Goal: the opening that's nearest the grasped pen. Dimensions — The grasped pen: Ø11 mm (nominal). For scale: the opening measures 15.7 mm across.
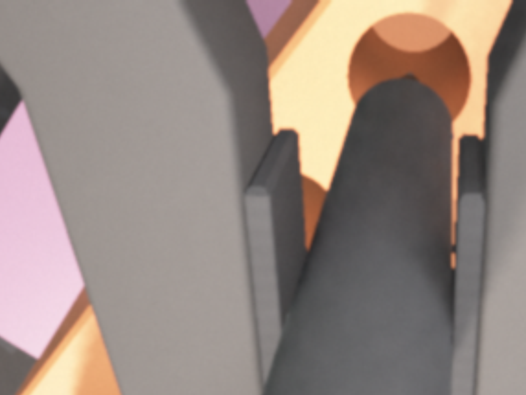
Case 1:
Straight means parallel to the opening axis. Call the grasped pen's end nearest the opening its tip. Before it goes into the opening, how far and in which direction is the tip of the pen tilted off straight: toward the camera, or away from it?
2° away from the camera
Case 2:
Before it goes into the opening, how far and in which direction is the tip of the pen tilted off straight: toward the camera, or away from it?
2° away from the camera
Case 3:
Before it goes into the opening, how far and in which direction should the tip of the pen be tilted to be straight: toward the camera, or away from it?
2° toward the camera
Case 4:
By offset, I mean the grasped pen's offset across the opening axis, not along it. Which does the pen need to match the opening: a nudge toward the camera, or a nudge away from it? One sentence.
It needs a nudge away from the camera.
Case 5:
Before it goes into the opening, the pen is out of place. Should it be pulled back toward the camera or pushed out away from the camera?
Pushed out
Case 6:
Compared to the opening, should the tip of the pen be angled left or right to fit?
Left.
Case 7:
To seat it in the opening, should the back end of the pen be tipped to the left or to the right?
right
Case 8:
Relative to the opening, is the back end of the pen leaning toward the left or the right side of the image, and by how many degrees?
Toward the left side, 2 degrees
